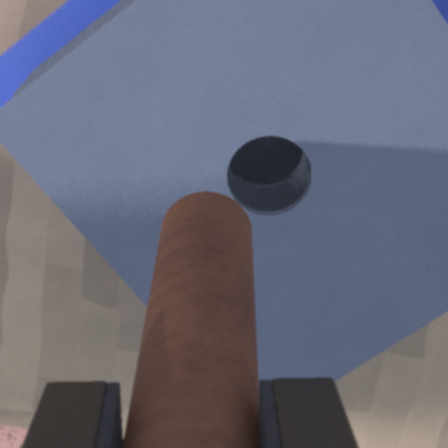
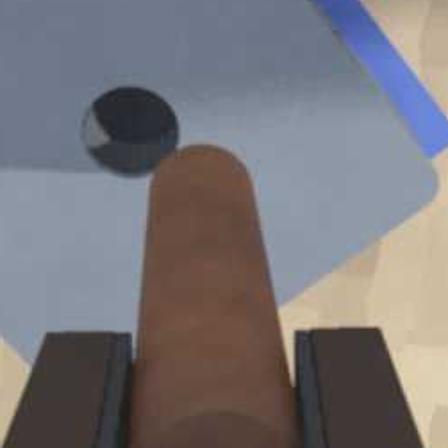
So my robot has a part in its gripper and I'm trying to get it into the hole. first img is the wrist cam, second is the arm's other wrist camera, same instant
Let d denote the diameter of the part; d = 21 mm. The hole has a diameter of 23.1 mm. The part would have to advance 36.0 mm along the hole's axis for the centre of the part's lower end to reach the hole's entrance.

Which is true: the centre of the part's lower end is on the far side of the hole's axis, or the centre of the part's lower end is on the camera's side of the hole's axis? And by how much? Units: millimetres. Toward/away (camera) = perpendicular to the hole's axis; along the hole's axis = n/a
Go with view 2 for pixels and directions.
Camera's side, 2.1 mm

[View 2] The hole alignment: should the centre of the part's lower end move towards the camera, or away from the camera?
Away

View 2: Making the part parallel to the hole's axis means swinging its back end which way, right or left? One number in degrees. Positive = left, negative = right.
1

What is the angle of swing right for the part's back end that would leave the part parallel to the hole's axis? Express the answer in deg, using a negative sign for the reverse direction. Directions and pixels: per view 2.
-1

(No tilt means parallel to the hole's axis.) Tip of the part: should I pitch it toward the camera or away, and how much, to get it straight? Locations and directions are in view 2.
Toward, 2°
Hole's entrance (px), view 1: (269, 176)
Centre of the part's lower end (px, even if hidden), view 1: (206, 230)
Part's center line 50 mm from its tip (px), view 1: (198, 353)
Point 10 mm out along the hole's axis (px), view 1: (271, 189)
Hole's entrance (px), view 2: (130, 133)
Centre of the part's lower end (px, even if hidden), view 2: (201, 191)
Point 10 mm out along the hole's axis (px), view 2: (127, 147)
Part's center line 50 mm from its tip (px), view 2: (207, 306)
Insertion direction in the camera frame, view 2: [-0.01, -0.30, 0.95]
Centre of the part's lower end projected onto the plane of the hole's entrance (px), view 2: (201, 132)
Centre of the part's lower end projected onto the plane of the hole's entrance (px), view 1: (207, 176)

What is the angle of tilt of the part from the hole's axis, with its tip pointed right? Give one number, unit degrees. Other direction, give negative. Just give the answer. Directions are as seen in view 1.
1
